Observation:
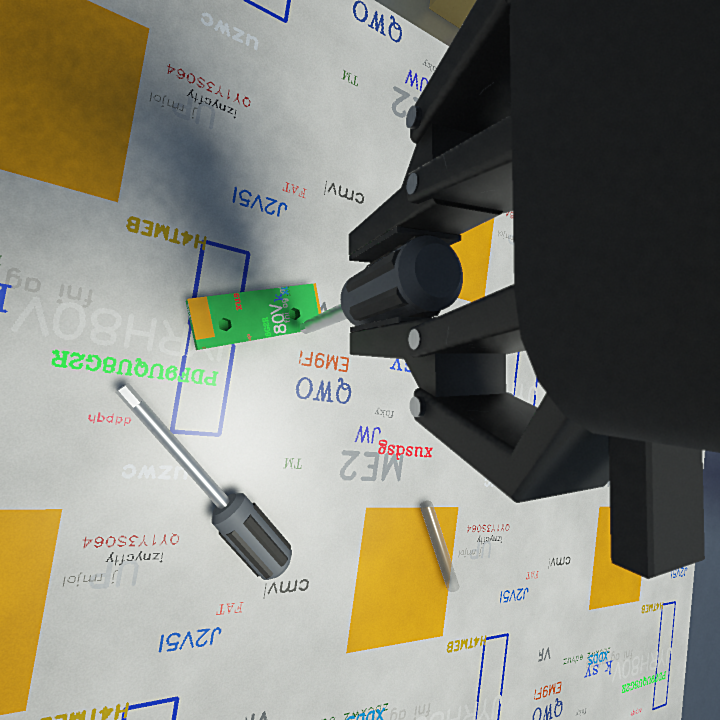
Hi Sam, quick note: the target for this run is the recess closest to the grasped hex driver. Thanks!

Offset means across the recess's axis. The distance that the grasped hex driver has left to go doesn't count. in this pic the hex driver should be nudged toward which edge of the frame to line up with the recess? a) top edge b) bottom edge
a
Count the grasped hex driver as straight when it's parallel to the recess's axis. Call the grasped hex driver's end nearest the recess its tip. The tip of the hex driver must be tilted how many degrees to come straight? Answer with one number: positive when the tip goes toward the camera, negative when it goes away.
+2.6°
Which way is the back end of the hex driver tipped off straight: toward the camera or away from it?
The back end is tipped toward the camera.
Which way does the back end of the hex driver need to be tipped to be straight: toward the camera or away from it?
The back end needs to be tipped away from the camera.
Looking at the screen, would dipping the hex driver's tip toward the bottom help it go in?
No
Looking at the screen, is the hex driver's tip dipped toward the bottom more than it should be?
Yes
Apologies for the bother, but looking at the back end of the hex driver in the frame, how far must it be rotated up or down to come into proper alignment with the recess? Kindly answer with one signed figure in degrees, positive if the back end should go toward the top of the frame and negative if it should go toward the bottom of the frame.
-4.2°
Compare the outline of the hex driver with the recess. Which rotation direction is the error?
Clockwise
